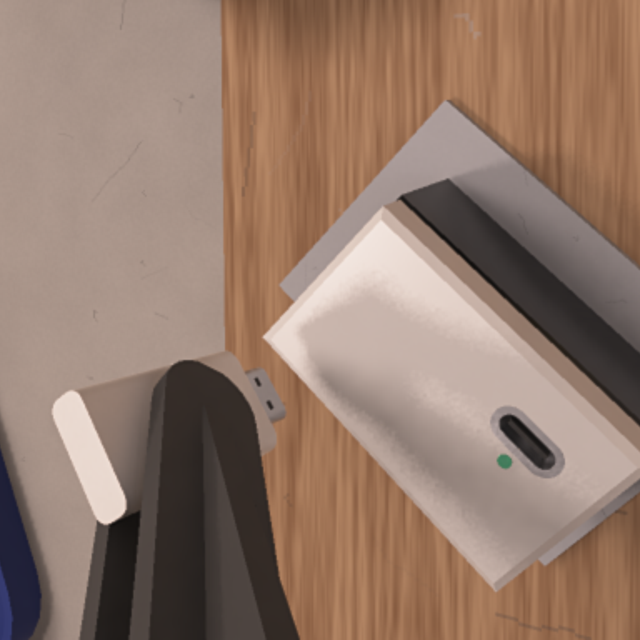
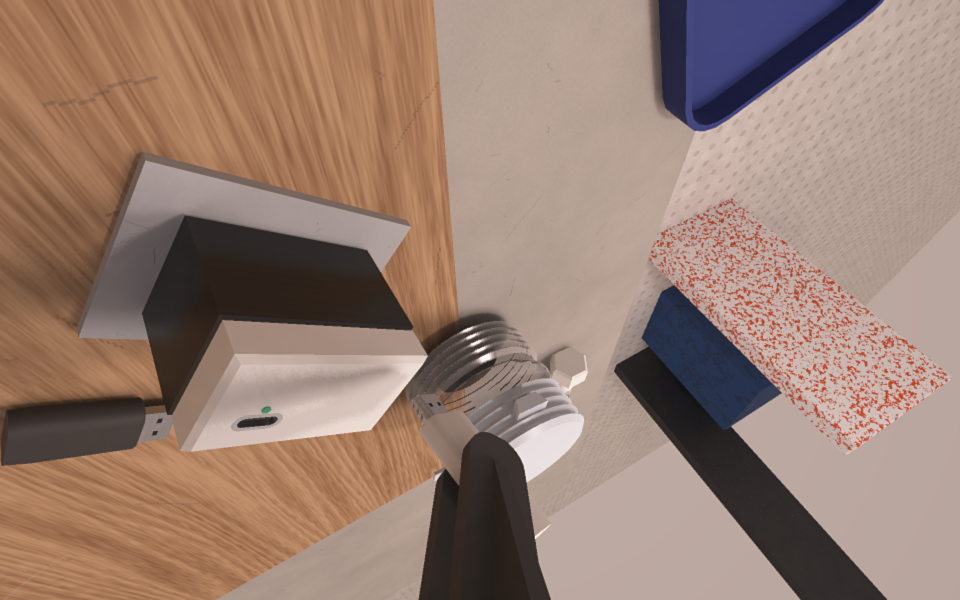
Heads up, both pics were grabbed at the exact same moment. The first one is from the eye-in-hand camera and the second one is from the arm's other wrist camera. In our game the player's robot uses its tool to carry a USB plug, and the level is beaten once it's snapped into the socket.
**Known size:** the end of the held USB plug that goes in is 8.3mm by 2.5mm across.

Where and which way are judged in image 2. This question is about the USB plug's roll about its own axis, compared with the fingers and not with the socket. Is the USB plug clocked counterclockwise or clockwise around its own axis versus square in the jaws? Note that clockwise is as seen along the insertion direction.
Clockwise
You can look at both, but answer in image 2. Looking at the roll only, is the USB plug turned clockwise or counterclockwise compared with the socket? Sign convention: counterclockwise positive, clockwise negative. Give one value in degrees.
-11
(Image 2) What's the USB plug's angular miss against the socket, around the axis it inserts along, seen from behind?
11 degrees clockwise
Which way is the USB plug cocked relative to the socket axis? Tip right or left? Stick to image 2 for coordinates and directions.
Left
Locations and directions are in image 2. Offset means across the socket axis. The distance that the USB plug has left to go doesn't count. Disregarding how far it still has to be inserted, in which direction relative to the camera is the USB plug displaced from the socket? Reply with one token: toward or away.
away
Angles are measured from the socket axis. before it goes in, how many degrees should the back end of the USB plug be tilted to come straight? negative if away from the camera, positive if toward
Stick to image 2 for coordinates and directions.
+4°
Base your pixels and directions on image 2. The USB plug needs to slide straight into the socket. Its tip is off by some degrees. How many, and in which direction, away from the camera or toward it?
4 degrees, toward the camera.
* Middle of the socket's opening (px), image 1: [526, 441]
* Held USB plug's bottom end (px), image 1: [270, 393]
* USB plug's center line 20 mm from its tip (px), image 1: [187, 421]
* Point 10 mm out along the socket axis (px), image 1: [514, 467]
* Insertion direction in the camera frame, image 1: [0.50, -0.05, 0.87]
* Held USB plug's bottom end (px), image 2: [423, 397]
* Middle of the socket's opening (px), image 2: [257, 422]
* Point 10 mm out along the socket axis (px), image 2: [271, 461]
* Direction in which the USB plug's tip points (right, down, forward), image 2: [-0.62, -0.68, 0.40]
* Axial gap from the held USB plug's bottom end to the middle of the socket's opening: 10.7 mm
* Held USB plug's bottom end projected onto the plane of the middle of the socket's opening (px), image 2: [403, 362]
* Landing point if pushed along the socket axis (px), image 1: [298, 373]
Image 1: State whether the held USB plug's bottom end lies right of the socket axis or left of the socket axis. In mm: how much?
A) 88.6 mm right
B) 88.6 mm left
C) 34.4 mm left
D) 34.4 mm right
C
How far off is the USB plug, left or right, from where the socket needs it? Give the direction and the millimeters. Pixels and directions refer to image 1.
34.4 mm left
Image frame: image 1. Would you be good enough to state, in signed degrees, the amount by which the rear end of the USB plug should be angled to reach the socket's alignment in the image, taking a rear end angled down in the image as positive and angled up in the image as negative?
+4°
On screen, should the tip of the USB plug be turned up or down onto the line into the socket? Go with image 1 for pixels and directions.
up
